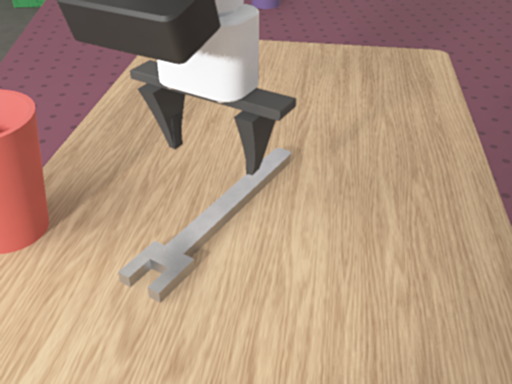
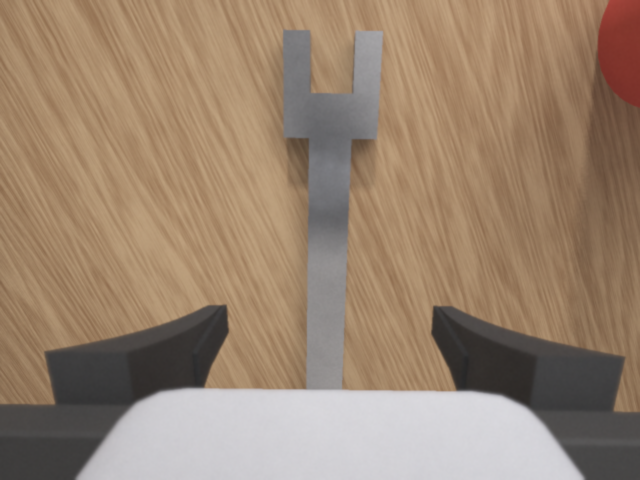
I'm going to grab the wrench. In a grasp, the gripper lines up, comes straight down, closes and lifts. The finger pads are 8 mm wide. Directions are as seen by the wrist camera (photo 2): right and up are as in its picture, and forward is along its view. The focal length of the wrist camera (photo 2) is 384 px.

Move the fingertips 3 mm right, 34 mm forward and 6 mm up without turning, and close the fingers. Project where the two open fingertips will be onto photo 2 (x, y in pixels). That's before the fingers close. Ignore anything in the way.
(258, 281) and (410, 282)

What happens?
The fingers miss it, and close on air.

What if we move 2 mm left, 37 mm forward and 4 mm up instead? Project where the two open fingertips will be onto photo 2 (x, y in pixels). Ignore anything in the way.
(247, 287) and (395, 288)

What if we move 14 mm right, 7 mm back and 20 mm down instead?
(278, 405) and (498, 408)
